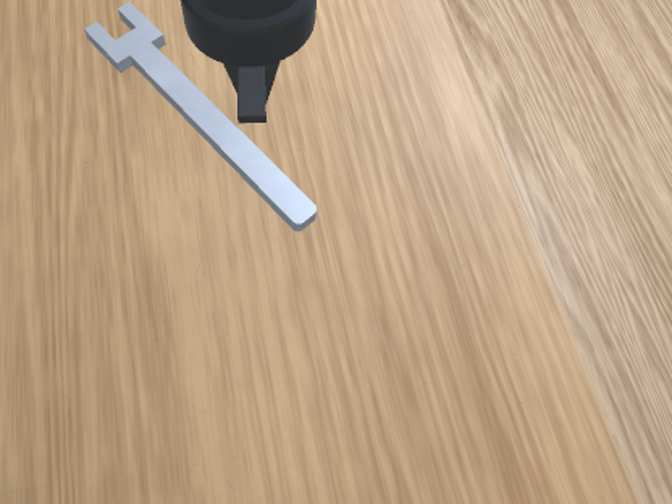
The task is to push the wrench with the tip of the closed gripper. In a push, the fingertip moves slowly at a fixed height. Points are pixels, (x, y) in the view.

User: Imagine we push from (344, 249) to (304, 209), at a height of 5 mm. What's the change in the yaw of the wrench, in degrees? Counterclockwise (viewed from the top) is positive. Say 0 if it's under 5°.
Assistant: 0
